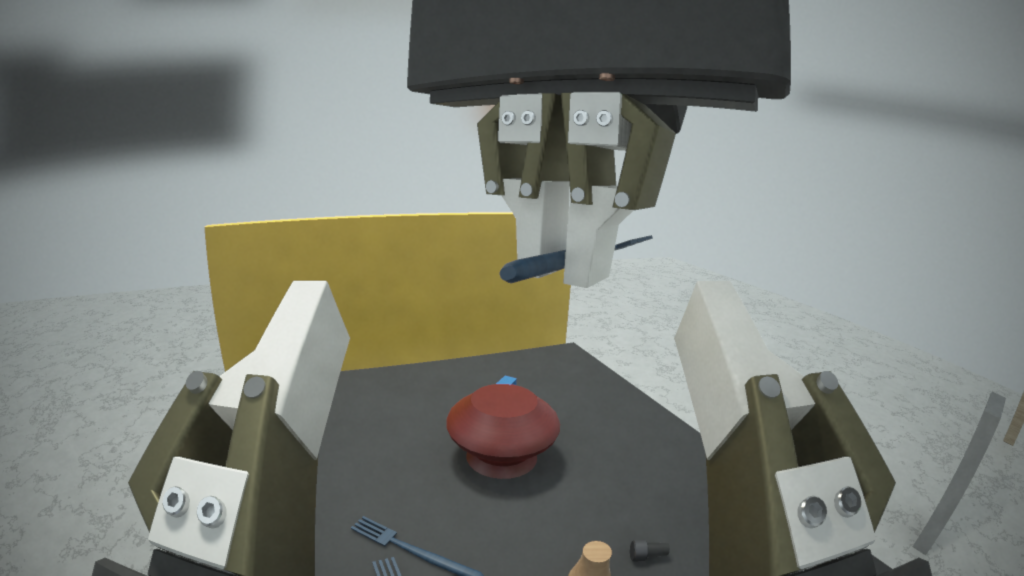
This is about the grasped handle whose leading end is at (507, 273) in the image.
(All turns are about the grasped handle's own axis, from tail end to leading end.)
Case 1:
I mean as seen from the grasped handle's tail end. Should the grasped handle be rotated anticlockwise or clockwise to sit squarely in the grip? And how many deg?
26 deg anticlockwise
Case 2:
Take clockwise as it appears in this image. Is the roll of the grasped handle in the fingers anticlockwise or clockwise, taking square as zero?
Anticlockwise
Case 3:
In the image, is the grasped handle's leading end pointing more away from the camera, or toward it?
Toward
